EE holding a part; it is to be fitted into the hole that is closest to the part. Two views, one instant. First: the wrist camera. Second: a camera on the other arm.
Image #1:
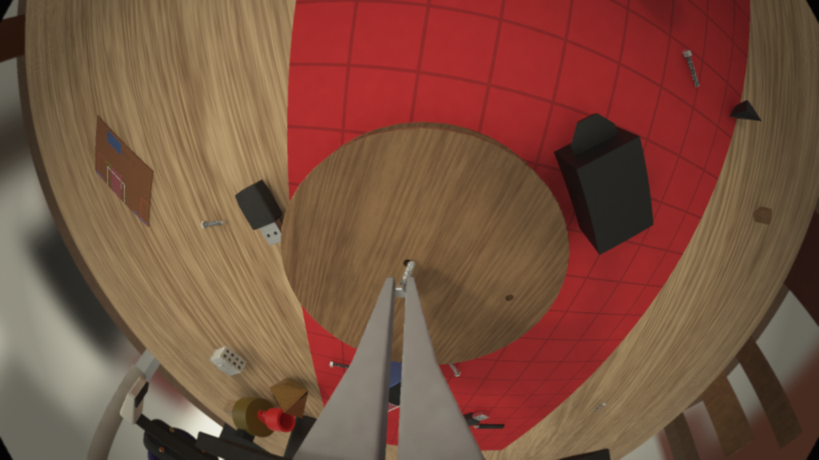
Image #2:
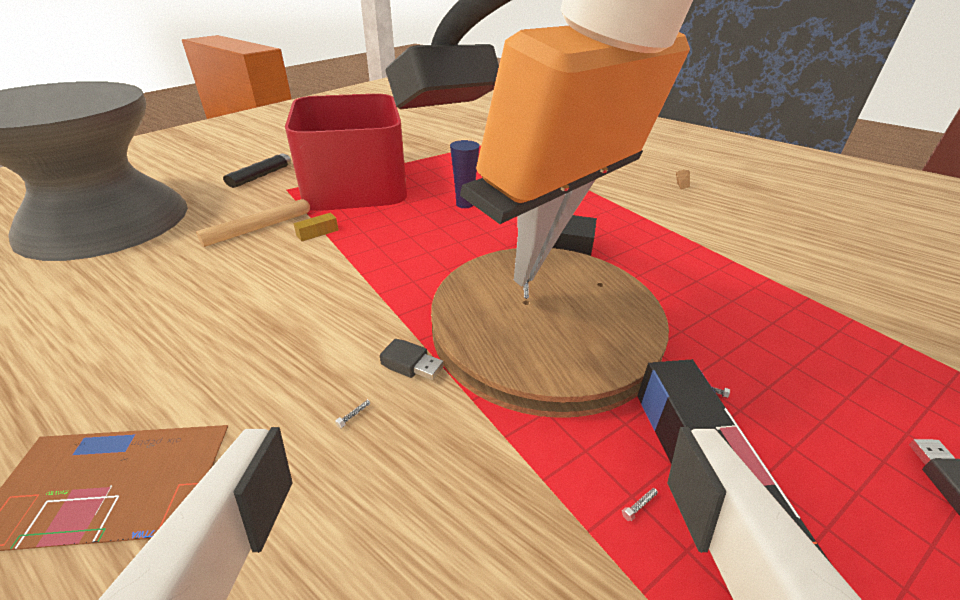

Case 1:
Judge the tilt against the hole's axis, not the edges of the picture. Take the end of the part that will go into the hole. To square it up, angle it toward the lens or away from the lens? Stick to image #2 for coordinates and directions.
Toward the lens
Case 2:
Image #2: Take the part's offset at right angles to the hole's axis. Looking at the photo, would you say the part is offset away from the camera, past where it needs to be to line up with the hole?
Yes
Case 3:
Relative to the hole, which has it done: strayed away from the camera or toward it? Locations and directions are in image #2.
away
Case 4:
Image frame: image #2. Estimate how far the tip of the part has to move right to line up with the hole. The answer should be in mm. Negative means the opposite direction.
+0.2
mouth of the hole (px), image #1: x=408, y=263
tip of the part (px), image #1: x=411, y=263
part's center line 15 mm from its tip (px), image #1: x=402, y=286
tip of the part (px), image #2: x=526, y=297
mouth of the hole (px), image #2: x=526, y=302
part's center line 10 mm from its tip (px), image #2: x=525, y=285
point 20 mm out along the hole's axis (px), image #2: x=528, y=275
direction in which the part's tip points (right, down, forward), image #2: [0.10, 0.72, 0.69]
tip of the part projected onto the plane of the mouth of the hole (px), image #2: x=526, y=300
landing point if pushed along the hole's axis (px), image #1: x=412, y=260
